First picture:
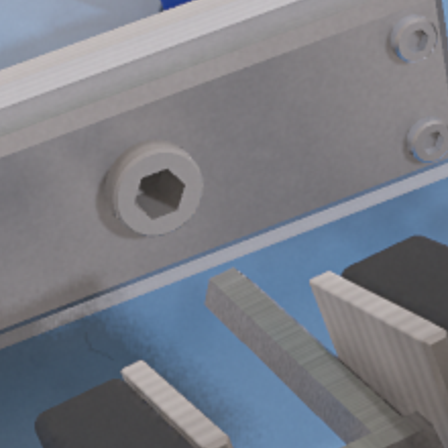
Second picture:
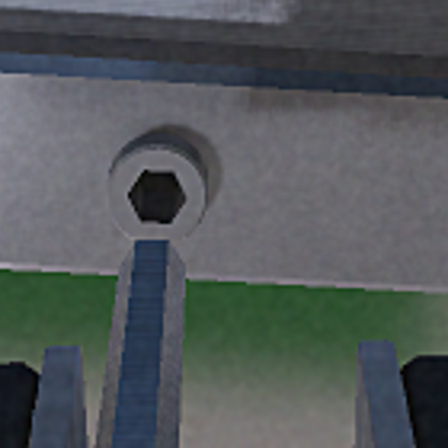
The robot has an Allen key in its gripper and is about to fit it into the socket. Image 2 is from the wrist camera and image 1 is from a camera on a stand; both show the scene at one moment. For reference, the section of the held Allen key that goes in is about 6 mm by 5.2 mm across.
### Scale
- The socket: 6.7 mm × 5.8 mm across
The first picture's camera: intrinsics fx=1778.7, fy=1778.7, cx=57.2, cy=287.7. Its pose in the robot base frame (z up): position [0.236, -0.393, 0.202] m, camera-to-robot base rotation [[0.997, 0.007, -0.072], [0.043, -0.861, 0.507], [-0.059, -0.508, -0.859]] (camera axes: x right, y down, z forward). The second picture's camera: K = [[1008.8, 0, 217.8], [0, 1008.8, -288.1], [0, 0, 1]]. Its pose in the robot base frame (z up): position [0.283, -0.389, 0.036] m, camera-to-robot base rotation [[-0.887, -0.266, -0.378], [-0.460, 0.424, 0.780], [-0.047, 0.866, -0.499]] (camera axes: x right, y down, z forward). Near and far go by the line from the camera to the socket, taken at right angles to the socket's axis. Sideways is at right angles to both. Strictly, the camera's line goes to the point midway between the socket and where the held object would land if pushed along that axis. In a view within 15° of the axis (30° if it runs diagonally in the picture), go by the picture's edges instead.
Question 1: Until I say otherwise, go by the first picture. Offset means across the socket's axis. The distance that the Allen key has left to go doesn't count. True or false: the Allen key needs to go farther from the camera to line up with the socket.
False
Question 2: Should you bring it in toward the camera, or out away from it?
In toward the camera
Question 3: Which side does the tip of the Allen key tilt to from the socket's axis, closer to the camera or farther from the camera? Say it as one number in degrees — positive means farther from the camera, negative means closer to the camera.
5
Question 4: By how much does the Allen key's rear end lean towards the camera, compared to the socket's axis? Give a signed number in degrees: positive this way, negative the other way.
5
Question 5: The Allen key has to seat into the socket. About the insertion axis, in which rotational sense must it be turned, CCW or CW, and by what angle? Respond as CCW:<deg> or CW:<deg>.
CW:4
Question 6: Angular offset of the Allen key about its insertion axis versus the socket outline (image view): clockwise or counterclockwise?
counterclockwise
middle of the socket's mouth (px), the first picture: (159, 194)
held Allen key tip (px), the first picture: (227, 291)
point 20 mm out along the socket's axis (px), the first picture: (223, 263)
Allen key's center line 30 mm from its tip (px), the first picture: (342, 399)
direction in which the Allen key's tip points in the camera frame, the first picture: [-0.27, -0.34, 0.90]
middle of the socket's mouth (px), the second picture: (157, 196)
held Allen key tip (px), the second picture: (153, 264)
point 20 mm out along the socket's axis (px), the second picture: (147, 305)
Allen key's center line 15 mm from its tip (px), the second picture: (141, 393)
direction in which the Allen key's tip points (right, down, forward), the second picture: [-0.01, -0.11, 0.99]
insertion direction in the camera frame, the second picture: [-0.02, -0.01, 1.00]
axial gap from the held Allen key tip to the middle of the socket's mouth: 19.8 mm
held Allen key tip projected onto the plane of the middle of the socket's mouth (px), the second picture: (161, 164)
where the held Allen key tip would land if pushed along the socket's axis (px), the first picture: (164, 221)
